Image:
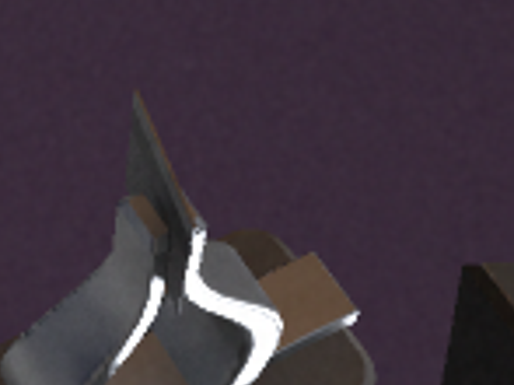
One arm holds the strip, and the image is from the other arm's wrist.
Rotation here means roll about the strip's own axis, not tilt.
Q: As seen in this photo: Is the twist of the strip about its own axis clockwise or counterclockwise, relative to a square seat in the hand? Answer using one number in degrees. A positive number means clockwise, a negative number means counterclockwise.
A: 12
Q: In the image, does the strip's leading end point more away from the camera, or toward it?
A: Toward
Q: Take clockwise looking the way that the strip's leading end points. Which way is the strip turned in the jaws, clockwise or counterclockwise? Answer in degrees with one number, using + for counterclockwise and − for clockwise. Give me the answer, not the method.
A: 12
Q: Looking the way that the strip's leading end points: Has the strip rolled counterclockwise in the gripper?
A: Yes
